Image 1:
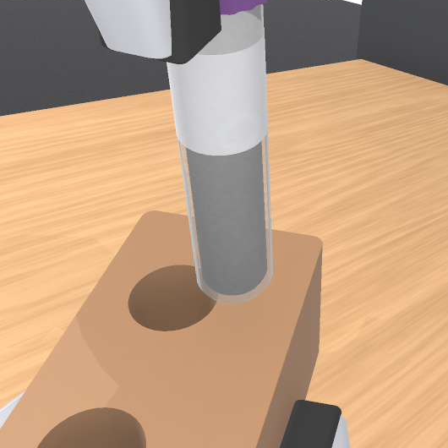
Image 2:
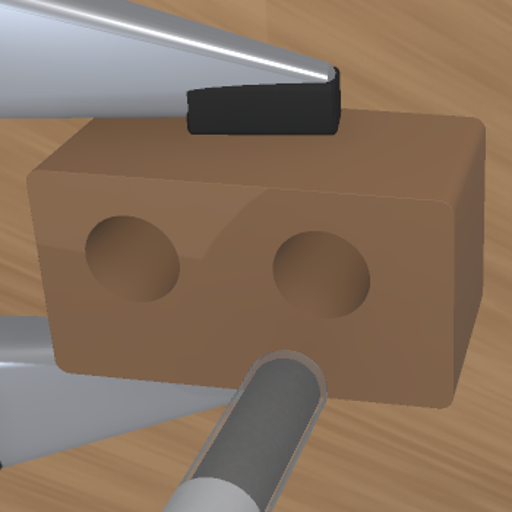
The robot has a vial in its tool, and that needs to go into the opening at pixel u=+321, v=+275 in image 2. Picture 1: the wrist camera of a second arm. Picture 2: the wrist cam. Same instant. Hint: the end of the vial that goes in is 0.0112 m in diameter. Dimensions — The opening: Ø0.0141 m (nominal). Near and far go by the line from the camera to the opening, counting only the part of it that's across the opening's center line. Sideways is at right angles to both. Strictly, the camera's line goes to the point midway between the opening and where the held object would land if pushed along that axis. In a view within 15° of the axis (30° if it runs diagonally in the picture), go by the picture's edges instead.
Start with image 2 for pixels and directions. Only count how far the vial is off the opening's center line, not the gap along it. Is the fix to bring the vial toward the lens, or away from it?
Toward the lens, 11.4 mm.

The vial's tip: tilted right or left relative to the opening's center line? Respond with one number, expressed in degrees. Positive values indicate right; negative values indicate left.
+1.3

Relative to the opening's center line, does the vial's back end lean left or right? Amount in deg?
Left, 1.3°
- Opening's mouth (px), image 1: (174, 296)
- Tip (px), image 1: (235, 276)
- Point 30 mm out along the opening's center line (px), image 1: (152, 149)
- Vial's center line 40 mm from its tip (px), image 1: (215, 46)
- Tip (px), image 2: (290, 381)
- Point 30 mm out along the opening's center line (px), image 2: (254, 398)
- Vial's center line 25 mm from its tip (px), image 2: (225, 499)
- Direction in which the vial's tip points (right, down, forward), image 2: [0.16, -0.42, 0.90]
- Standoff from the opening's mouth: 9.6 mm
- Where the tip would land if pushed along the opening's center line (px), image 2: (309, 343)
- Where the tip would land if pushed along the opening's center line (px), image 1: (238, 318)

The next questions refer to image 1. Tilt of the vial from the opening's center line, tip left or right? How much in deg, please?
Right, 0.6°
